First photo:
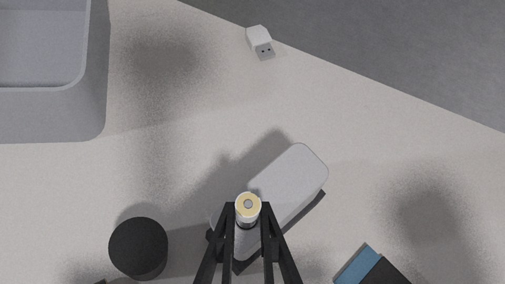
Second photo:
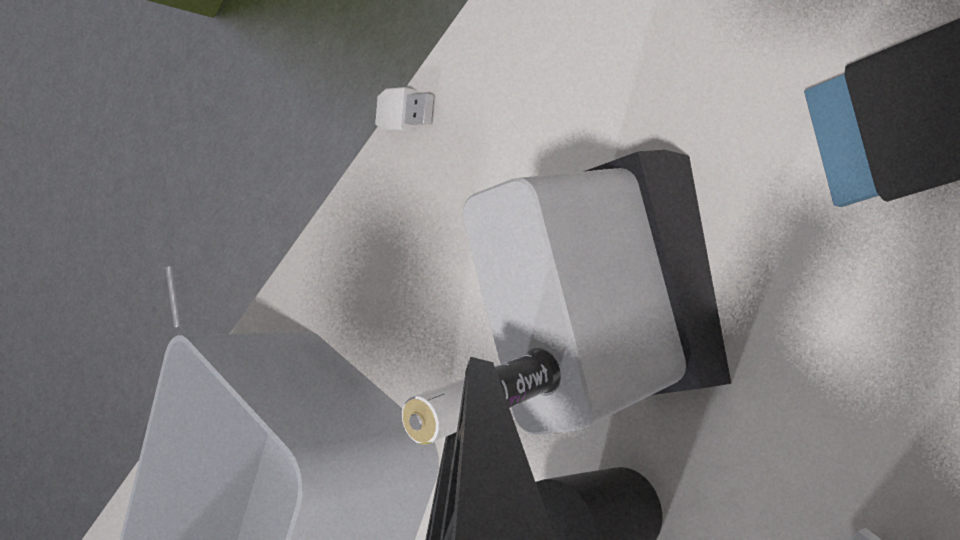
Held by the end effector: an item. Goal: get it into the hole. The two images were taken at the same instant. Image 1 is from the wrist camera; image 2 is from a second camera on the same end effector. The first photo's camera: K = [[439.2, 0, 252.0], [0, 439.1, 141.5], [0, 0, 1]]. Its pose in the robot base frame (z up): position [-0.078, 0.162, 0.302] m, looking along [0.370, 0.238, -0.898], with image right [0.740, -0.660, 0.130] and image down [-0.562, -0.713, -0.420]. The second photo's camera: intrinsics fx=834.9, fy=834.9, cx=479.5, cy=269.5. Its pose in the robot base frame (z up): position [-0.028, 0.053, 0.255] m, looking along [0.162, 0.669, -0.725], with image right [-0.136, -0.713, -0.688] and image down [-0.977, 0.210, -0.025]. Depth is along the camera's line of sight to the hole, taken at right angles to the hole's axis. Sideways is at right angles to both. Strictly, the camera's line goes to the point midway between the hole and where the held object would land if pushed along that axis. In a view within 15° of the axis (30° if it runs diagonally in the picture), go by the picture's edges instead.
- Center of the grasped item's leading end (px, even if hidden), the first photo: [246, 217]
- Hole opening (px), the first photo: [246, 218]
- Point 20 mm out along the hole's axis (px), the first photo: [246, 211]
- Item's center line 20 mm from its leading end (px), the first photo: [247, 212]
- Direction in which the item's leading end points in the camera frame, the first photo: [-0.03, 0.28, 0.96]
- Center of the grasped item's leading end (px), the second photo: [536, 372]
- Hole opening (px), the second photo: [541, 371]
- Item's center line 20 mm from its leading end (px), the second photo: [488, 392]
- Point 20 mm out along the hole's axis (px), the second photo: [490, 391]
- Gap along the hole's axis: 1 mm
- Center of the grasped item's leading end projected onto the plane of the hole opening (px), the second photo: [540, 371]
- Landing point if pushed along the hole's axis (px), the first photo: [246, 218]

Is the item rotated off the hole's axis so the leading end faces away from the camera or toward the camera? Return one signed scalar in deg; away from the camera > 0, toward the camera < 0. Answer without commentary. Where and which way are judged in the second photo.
2

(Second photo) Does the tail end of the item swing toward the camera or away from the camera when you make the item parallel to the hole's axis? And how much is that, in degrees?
Away, 2 degrees
